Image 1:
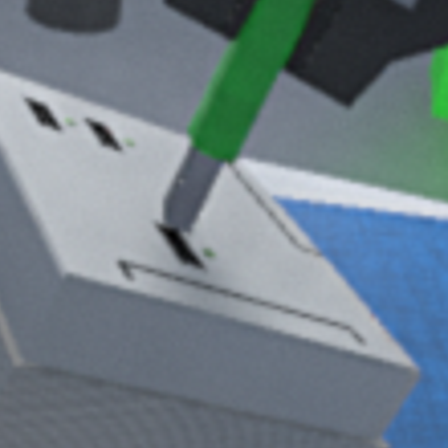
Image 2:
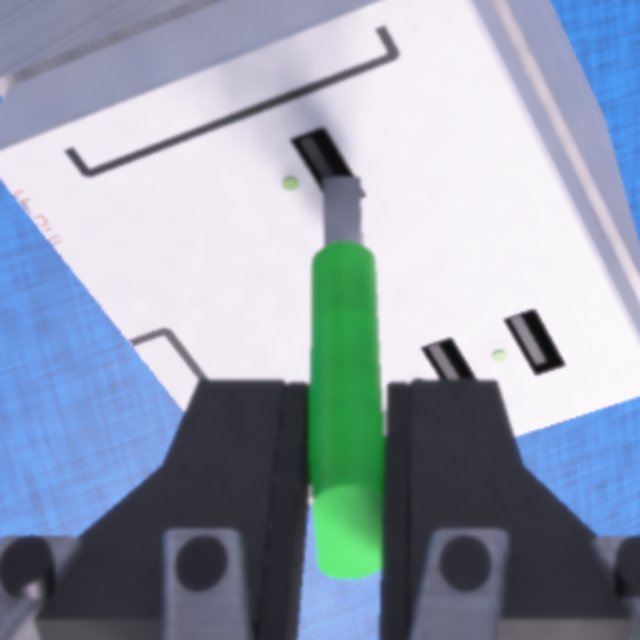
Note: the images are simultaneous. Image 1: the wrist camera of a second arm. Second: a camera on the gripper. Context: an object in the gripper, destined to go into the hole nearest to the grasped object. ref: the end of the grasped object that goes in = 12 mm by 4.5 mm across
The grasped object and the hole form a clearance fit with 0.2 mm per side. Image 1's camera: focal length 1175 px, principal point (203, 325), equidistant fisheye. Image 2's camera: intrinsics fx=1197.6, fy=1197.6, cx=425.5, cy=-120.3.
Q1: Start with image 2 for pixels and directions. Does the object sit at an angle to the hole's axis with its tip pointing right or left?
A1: left
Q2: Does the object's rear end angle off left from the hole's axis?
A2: no
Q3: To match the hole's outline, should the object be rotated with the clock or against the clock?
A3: against
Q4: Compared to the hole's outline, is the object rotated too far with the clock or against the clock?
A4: with
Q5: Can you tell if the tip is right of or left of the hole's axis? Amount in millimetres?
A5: 2 mm right
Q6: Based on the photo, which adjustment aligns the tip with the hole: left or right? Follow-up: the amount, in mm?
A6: 2 mm left
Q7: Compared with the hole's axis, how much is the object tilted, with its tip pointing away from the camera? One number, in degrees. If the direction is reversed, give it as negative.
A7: -6
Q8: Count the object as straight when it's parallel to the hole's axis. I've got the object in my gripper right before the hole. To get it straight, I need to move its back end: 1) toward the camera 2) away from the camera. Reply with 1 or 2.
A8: 1
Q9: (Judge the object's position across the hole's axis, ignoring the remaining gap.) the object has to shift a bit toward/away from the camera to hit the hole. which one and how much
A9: toward, 5 mm
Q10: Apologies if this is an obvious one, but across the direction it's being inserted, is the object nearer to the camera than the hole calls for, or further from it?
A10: further
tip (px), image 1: (175, 218)
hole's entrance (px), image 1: (179, 245)
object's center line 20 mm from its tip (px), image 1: (233, 98)
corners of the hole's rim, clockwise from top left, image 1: (152, 221), (178, 229), (207, 270), (180, 262)
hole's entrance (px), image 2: (328, 168)
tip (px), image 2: (343, 210)
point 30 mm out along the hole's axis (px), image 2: (319, 369)
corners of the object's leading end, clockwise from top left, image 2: (323, 176), (360, 174), (363, 242), (327, 244)
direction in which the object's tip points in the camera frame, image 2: [-0.07, -0.54, 0.84]
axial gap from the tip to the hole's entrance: 2 mm
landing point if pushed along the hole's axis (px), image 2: (344, 200)
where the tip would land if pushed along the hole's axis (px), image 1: (170, 228)
